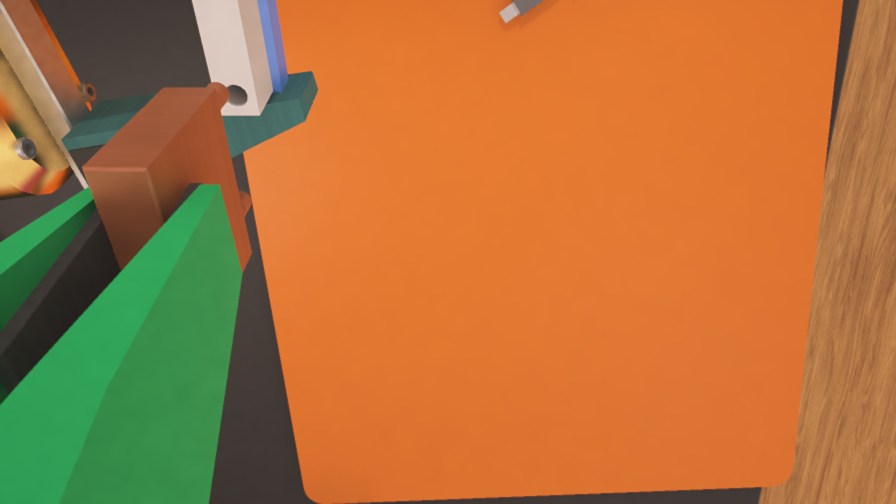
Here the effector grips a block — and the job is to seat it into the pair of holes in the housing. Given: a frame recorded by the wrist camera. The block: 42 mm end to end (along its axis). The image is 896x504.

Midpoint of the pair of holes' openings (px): [223, 39]
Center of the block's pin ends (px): [230, 147]
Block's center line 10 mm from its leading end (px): [215, 171]
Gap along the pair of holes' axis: 9.1 mm
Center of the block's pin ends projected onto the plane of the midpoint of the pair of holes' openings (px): [242, 127]
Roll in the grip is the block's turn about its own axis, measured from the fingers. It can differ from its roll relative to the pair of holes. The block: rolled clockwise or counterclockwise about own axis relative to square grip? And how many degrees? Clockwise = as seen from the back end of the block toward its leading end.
0.0°
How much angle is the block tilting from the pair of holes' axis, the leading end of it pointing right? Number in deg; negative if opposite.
1.4
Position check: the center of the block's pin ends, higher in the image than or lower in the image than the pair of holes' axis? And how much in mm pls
19.0 mm lower
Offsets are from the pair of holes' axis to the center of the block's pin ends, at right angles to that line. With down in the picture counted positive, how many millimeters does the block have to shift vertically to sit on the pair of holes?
-19.0 mm
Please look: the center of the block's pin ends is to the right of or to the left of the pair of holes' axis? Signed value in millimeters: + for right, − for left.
0.0
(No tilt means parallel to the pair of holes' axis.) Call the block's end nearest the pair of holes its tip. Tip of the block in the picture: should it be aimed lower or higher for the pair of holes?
higher
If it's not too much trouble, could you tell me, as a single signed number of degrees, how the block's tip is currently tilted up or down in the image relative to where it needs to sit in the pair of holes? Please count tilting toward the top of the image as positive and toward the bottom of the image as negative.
-2.1°
